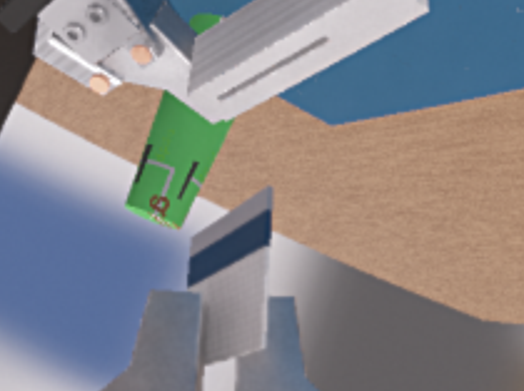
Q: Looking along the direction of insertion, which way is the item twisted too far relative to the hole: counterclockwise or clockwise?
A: counterclockwise
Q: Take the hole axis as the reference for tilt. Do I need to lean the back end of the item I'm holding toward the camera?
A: Yes.
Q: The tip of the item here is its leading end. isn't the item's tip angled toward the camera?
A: yes
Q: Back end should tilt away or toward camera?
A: toward
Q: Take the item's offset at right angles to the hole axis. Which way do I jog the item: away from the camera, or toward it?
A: toward
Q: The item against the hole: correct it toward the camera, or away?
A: toward the camera
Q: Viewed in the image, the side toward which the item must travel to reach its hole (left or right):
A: Right
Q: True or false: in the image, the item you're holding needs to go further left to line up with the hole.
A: False
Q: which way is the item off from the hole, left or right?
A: left
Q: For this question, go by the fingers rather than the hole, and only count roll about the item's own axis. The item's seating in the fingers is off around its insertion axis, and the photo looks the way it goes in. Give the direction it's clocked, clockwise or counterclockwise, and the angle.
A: clockwise, 31.6°
